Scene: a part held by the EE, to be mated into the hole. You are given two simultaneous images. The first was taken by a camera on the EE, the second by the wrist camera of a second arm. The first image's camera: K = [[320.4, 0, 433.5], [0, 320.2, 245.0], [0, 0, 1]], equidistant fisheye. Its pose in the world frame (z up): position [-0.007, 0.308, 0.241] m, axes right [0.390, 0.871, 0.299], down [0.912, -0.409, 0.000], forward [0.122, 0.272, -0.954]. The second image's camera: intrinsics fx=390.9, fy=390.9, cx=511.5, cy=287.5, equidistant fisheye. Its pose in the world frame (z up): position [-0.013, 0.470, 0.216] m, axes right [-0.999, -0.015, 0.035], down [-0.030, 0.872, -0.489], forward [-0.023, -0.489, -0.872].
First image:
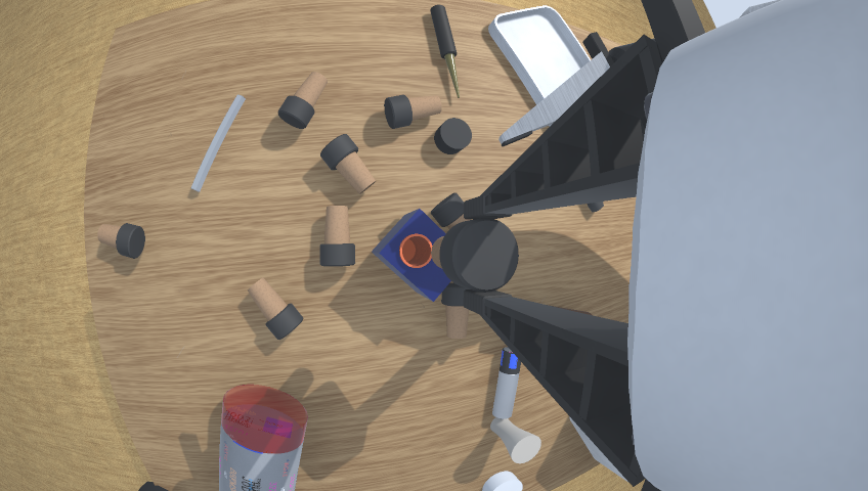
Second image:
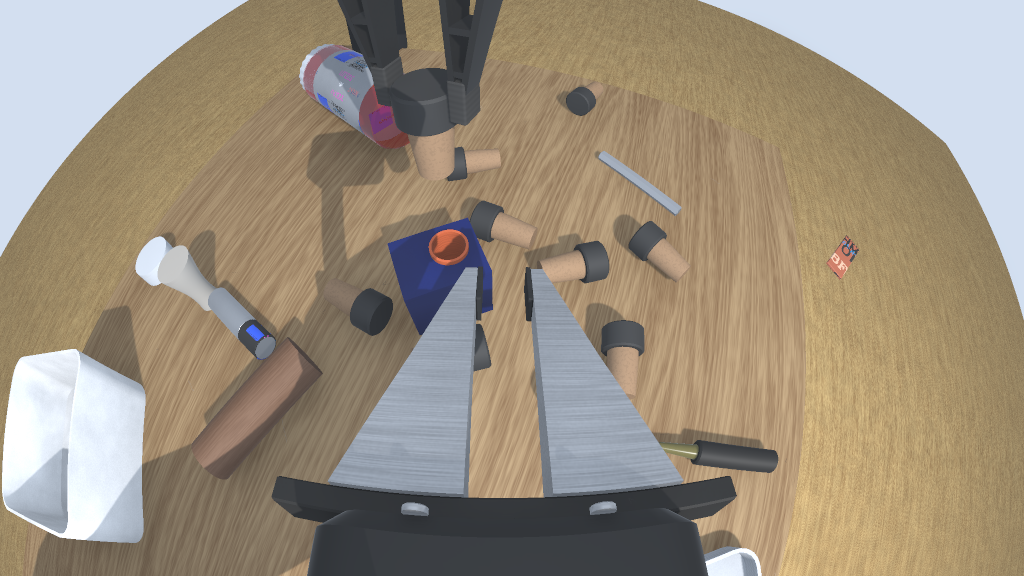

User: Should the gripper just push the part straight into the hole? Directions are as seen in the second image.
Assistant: Yes. It's lined up and straight, so guide it straight in.
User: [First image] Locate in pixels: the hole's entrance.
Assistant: (416, 250)
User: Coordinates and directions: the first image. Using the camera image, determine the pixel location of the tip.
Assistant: (447, 252)
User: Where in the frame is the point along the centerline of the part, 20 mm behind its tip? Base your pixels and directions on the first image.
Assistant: (464, 253)
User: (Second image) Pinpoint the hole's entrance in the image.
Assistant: (448, 245)
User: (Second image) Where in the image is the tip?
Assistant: (436, 167)
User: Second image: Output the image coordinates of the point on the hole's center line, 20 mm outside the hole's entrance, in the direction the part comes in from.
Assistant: (444, 221)
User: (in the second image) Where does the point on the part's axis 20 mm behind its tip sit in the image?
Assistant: (430, 130)
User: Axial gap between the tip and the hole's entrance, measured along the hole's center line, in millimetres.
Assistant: 56.0 mm
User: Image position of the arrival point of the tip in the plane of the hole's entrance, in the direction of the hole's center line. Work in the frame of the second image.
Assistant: (448, 245)
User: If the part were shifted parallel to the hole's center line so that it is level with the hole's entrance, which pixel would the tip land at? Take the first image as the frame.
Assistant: (416, 250)
